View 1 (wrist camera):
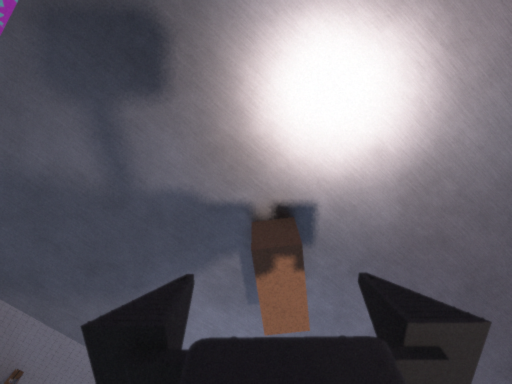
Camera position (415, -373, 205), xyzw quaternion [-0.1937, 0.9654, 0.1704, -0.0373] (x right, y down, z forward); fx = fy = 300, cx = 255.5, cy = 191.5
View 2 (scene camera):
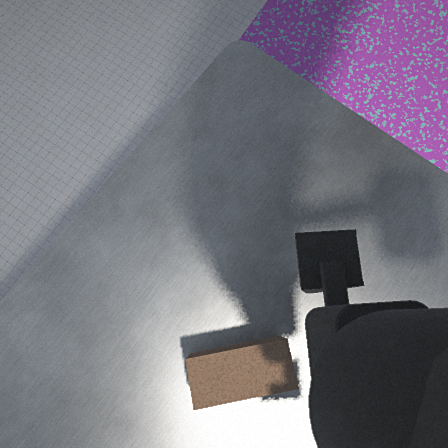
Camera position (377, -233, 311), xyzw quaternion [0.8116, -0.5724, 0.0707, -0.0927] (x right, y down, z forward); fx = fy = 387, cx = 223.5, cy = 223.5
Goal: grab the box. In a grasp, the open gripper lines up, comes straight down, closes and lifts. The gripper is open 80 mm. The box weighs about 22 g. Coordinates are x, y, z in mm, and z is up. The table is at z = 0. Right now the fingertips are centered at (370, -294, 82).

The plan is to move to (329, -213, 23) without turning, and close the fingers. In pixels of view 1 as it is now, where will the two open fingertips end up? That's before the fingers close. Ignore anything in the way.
(225, 330) and (328, 329)

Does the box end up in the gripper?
No

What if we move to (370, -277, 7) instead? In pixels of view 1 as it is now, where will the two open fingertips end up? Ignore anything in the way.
(205, 235) and (313, 234)

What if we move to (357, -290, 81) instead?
(217, 292) and (378, 291)

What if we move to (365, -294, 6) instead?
(220, 217) and (331, 216)
